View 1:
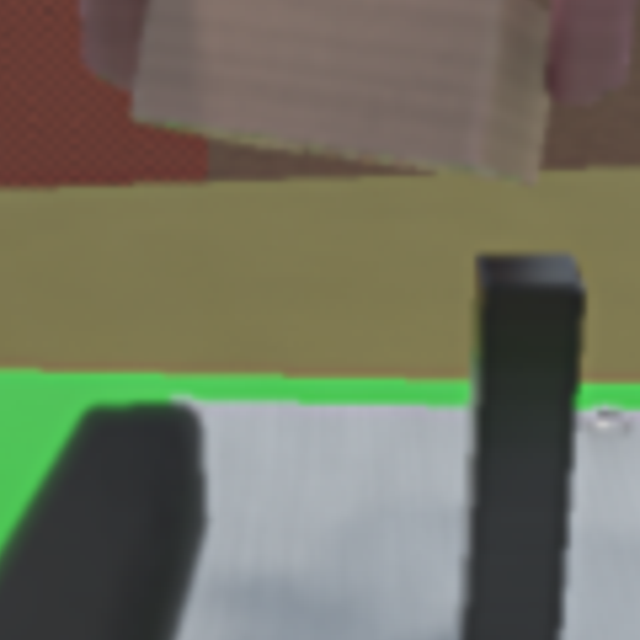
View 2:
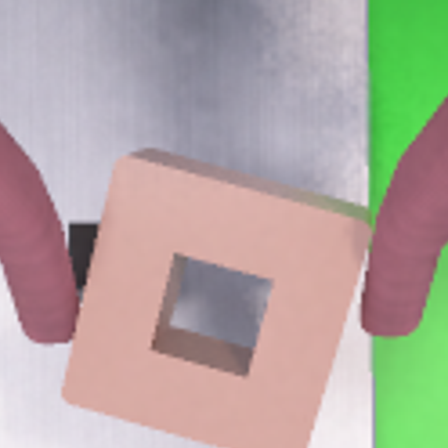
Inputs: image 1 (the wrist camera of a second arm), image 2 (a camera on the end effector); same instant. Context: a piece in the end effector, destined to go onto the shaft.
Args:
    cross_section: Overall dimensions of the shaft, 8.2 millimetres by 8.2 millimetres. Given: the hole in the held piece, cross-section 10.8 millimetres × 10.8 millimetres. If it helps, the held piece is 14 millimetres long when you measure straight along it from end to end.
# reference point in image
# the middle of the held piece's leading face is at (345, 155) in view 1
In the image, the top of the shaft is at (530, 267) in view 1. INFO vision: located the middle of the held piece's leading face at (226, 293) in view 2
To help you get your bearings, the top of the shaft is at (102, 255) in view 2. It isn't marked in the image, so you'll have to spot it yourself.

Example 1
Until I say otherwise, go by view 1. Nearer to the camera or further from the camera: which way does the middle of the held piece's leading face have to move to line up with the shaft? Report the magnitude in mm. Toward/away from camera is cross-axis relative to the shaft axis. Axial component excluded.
nearer, 5.1 mm

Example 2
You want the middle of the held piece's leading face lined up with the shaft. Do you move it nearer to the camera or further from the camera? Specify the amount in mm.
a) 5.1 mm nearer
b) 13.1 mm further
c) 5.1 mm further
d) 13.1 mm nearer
a

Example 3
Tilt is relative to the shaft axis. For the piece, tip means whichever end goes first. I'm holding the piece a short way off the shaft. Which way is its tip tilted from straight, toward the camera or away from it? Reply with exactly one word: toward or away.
toward

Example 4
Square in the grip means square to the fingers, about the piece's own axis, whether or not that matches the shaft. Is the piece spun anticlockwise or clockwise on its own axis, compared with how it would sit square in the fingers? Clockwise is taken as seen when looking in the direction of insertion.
clockwise

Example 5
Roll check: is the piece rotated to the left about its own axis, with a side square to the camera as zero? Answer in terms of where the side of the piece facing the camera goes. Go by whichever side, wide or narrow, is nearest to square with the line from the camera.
yes

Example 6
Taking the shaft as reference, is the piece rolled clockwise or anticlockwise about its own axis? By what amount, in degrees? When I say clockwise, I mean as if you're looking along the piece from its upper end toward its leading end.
clockwise, 17°
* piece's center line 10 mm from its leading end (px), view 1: (364, 33)
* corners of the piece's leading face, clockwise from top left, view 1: (124, 118), (476, 170), (538, 187), (238, 142)
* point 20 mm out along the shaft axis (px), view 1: (545, 22)
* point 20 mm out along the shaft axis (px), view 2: (85, 225)
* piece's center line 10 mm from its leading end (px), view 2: (215, 309)
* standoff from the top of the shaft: 7.2 mm
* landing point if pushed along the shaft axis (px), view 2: (226, 301)
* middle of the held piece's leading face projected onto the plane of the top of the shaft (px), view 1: (342, 239)

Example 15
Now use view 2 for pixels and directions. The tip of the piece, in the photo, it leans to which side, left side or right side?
right

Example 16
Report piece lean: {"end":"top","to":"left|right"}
{"end":"top","to":"left"}
